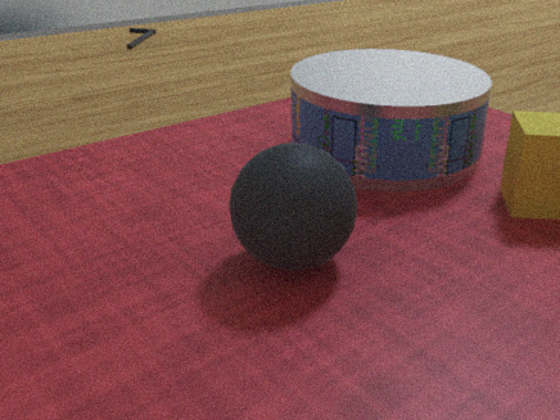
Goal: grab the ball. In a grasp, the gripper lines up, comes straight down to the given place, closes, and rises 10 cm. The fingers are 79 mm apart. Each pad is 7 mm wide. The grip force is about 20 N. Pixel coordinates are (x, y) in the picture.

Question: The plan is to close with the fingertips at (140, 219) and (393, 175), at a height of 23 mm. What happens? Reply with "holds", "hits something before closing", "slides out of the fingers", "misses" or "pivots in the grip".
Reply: holds
